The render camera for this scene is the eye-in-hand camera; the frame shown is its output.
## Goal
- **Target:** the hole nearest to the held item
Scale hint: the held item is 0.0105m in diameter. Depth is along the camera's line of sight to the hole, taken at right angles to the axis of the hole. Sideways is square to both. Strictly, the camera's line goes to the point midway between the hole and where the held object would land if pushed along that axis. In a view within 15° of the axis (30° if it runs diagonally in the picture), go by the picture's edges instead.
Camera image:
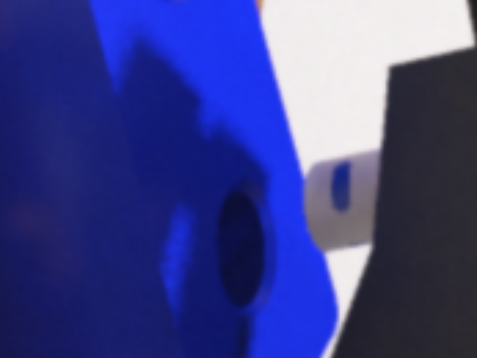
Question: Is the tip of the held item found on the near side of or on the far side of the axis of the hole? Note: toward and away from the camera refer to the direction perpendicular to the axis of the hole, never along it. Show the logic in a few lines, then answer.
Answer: Tip at (319, 206), hole at (248, 246)
Gap along the axis ≈ 9.3 mm
Pushed straight in, it lands at (254, 220)
Its miss has a component of 7.4 px to the far side
Scale that way ≈ 3.9 px/mm
Offset = 7.4 / 3.9 = 1.9 mm
Final answer: Far side

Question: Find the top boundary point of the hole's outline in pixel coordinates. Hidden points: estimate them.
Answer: (244, 189)

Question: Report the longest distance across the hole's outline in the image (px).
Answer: 117 px

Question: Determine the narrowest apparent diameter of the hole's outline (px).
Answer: 51 px

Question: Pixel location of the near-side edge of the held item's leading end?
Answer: (302, 209)

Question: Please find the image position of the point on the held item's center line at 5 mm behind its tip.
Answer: (356, 199)

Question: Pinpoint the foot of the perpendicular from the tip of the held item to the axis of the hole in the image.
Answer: (316, 232)

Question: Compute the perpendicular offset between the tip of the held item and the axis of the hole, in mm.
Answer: 3.4 mm
